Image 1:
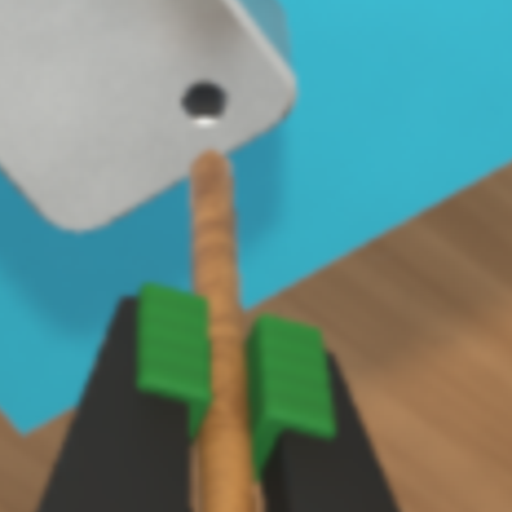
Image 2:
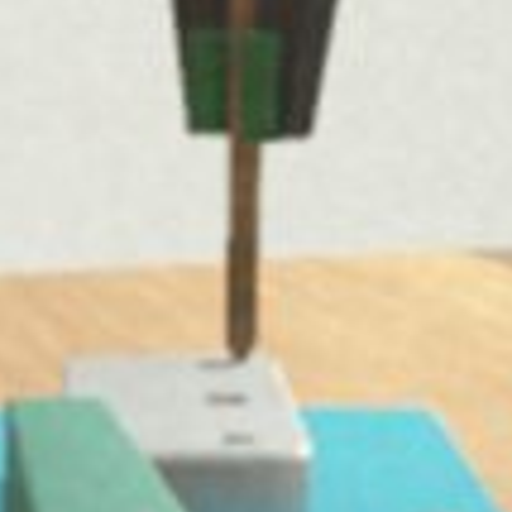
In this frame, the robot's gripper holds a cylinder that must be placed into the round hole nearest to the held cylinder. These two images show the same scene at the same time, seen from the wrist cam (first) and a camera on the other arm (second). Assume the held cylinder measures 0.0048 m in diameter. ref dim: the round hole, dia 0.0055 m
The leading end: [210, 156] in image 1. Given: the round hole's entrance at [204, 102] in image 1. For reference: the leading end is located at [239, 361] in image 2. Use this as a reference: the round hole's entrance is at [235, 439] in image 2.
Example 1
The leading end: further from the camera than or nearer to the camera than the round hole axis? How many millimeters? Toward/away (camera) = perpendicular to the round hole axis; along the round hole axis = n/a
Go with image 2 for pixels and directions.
nearer, 0.2 mm

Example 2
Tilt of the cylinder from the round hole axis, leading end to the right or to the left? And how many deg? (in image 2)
0 degrees

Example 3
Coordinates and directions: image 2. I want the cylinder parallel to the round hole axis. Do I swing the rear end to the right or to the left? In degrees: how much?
0 degrees
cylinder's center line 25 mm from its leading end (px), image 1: [217, 295]
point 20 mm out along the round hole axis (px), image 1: [209, 200]
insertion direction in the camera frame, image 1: [-0.05, -0.41, 0.91]
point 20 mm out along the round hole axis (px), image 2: [239, 302]
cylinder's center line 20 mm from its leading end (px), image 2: [243, 221]
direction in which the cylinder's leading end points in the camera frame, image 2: [0.03, 0.95, 0.31]
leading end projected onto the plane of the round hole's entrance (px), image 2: [238, 439]
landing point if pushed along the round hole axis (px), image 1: [207, 102]
